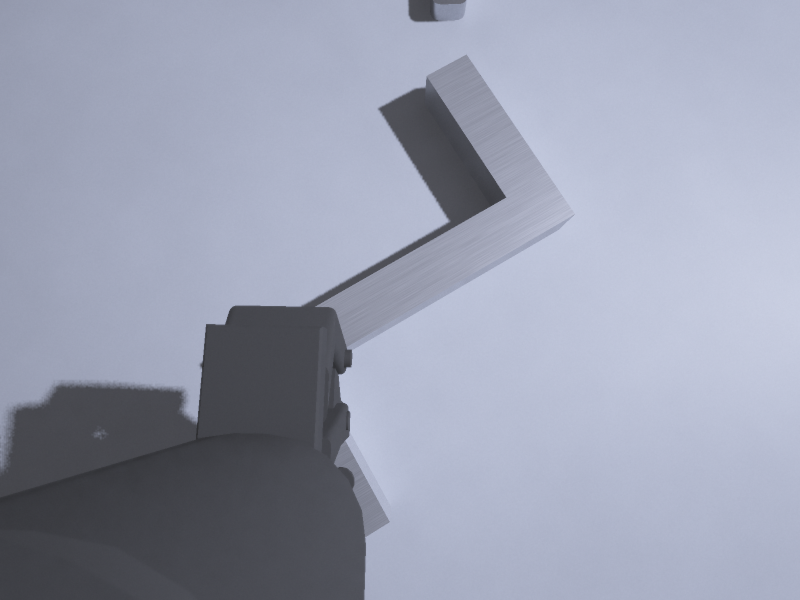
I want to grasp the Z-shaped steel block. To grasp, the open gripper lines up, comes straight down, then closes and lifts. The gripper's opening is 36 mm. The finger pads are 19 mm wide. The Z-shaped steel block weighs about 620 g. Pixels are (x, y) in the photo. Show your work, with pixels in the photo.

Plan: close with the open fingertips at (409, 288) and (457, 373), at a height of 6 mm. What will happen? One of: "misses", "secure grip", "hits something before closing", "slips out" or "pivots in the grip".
Way in: a finger hits the Z-shaped steel block at (373, 278).
Answer: hits something before closing
